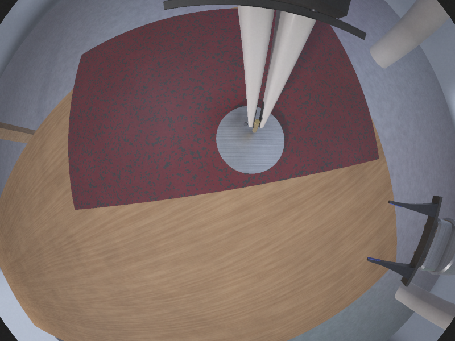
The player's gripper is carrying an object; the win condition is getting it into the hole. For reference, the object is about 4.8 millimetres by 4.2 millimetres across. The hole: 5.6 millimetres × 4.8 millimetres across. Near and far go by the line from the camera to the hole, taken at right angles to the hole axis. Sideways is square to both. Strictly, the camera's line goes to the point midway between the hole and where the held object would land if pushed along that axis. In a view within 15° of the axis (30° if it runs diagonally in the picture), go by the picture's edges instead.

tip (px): (254, 130)
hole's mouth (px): (245, 123)
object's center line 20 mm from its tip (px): (255, 126)
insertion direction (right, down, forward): [-0.03, 0.01, 1.00]
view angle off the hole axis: 18 degrees
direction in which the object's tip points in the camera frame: [0.10, -0.05, 0.99]
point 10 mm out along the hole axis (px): (247, 121)
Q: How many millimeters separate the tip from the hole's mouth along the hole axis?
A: Hard to tell at this size: probably 3 to 23 mm. A closer look would help.
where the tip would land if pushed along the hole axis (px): (253, 132)
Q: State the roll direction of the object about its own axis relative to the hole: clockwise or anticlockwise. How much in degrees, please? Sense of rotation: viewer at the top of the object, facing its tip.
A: Unclear from this view: somewhere between 21 degrees clockwise and 36 degrees anticlockwise. A closer look or another angle would help.
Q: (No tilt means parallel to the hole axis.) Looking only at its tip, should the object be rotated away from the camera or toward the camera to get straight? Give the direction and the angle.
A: Toward the camera, 7°
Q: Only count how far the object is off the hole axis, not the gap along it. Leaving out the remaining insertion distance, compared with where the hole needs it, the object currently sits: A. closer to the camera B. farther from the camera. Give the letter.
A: A
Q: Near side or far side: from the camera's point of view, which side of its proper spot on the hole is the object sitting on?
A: Near side
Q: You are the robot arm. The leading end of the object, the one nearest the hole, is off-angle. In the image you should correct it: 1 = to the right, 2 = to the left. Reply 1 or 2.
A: 2
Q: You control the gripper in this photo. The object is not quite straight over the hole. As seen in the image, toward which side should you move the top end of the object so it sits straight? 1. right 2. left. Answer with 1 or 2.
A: 1
